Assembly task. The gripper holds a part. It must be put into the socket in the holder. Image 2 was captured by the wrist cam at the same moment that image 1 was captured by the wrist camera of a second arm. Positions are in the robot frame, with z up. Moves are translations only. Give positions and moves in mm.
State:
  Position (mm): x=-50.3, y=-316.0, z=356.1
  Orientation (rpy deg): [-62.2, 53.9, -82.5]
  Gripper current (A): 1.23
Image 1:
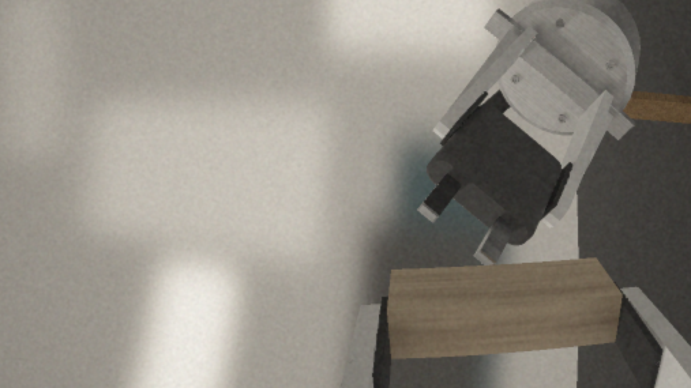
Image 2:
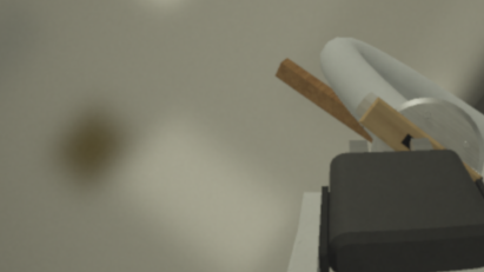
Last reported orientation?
[-62.2, 53.9, -82.5]
